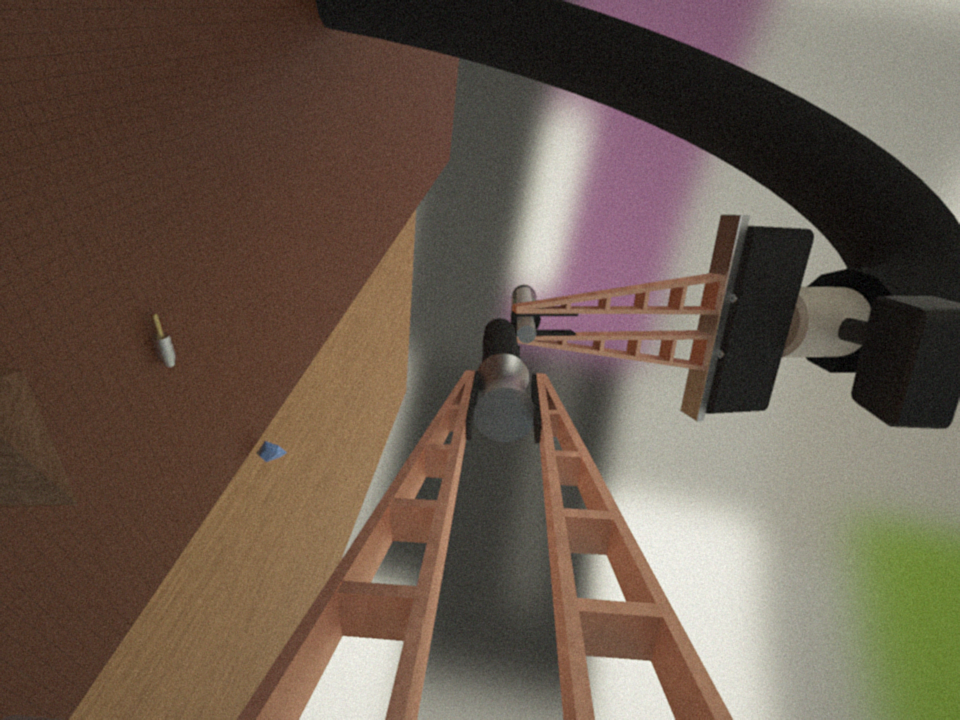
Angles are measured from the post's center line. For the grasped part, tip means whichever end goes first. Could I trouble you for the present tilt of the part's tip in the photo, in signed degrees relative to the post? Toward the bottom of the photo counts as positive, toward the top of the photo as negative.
-5.3°
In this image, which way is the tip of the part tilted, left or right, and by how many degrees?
Left, 3.6 degrees
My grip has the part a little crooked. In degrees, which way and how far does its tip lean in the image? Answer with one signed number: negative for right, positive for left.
3.6°
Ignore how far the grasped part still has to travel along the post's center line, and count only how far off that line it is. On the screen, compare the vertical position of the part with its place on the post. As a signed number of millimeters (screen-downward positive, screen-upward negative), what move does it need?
+1 mm
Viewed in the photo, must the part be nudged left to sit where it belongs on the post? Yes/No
No
